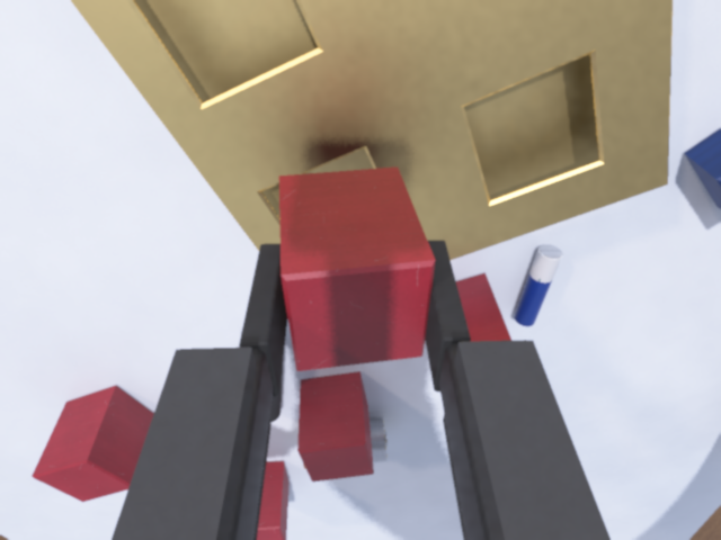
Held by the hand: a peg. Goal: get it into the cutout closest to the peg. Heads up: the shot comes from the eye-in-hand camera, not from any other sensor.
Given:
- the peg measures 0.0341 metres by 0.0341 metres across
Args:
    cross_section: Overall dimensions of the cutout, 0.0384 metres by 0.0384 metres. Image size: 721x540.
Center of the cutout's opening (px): (335, 215)
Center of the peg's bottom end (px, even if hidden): (340, 218)
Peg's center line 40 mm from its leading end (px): (358, 310)
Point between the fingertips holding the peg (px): (353, 268)
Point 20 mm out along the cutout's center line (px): (337, 250)
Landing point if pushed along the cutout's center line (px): (339, 186)
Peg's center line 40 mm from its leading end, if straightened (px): (346, 311)

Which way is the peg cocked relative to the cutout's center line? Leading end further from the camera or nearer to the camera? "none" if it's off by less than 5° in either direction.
none

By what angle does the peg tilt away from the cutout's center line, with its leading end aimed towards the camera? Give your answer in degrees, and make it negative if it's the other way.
0

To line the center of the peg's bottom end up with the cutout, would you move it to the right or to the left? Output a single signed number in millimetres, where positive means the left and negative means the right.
1.7

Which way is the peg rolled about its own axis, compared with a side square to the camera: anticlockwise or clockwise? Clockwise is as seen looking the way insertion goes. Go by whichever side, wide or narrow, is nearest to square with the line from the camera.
Clockwise

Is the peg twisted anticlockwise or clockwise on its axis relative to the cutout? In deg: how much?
Clockwise, 23°

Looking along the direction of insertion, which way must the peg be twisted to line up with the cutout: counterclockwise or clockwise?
counterclockwise

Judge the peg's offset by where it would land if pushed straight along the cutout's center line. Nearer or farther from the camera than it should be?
nearer

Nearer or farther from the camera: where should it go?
farther
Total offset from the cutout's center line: 11.9 mm
